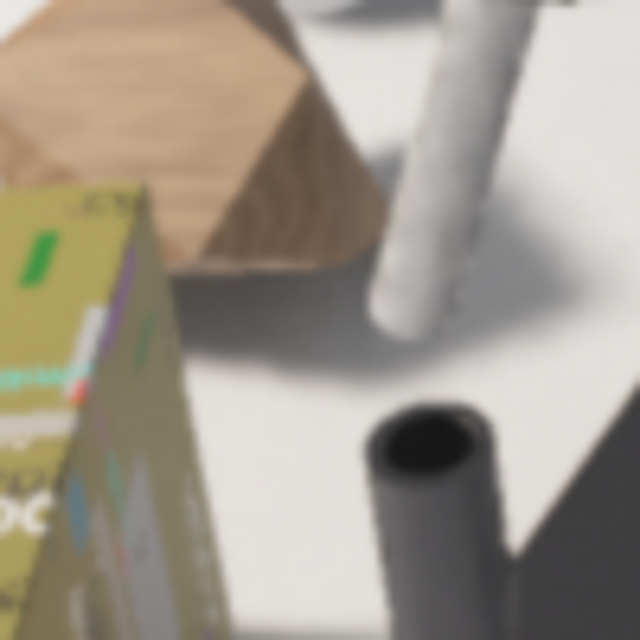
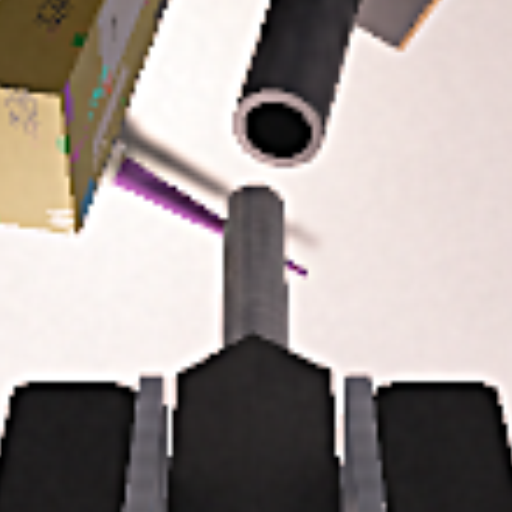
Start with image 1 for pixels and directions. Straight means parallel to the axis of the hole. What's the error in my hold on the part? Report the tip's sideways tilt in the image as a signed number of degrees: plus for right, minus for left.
-14.8°
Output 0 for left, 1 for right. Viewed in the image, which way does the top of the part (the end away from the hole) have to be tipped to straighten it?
0
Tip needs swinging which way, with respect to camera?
Toward the camera.
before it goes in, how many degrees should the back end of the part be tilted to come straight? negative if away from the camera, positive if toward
-13.6°
